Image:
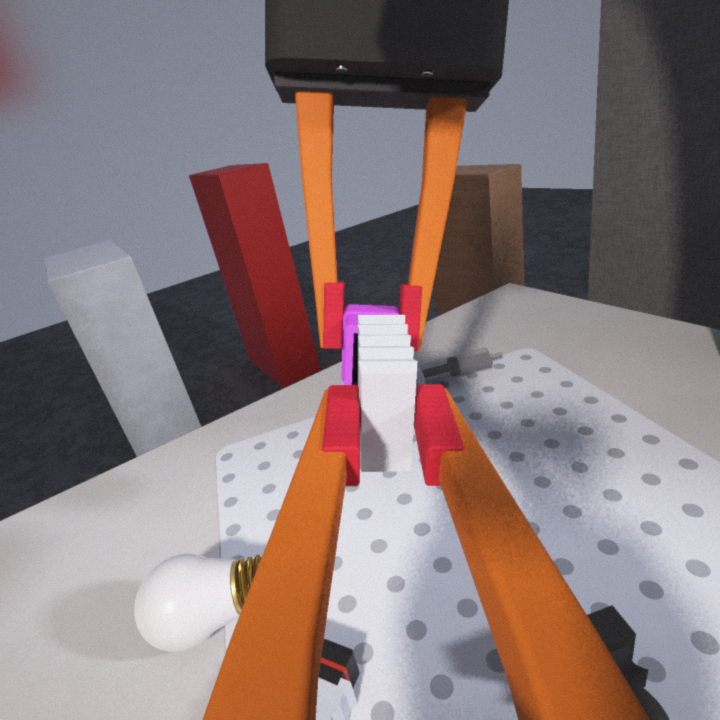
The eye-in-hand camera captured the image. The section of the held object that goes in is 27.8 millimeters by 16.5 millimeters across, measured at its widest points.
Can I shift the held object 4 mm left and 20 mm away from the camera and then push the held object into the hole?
No. Roll the held object 2° clockwise, as seen from its back end. Then make that move, and slide it straight in.
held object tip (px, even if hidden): (379, 348)
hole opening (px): (371, 362)
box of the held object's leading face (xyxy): [358, 316, 400, 378]
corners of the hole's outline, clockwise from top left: (353, 333), (391, 334), (387, 389), (351, 388)
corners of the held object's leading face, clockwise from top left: (358, 316), (400, 316), (398, 377), (358, 378)
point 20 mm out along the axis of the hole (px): (372, 383)
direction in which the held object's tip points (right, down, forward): [-0.01, -0.44, 0.90]
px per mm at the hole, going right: 2.2
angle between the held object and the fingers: 0°
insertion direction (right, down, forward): [-0.01, -0.44, 0.90]
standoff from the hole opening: 29 mm
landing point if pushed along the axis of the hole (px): (376, 320)
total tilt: 0°
